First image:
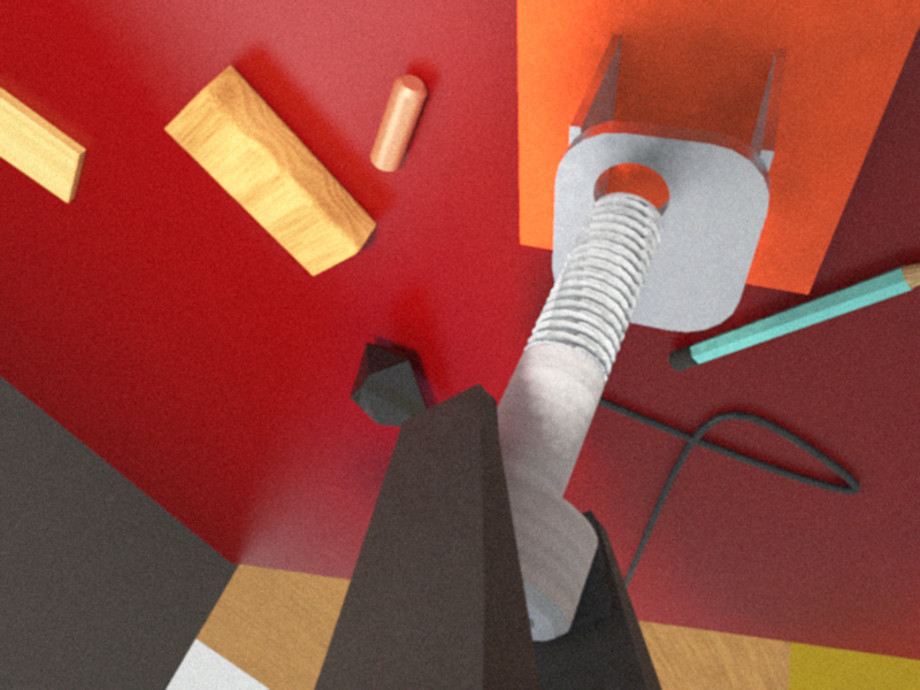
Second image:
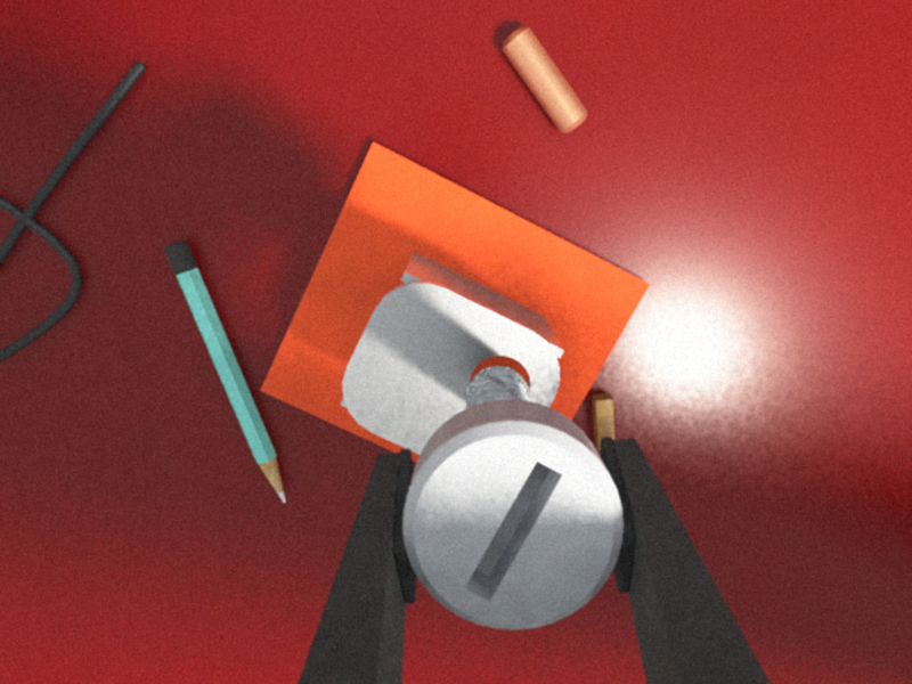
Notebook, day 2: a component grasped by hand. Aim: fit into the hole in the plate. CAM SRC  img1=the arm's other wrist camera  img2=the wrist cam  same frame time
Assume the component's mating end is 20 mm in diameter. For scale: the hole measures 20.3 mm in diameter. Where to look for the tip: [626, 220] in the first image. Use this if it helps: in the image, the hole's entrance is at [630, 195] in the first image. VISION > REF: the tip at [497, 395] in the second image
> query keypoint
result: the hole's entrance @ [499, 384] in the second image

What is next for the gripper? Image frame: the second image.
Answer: Swing the component's tail end 6° away from the camera, pivoting on its tip. Shift the component 1.3 mm right. Then push it straight in.
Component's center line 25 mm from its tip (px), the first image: [597, 288]
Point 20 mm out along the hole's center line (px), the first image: [615, 242]
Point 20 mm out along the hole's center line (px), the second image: [504, 405]
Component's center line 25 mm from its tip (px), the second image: [500, 414]
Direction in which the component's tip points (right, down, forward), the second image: [0.04, -0.15, 0.99]
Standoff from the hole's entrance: 9.5 mm
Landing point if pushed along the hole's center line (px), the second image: [496, 385]
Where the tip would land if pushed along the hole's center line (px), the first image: [633, 199]
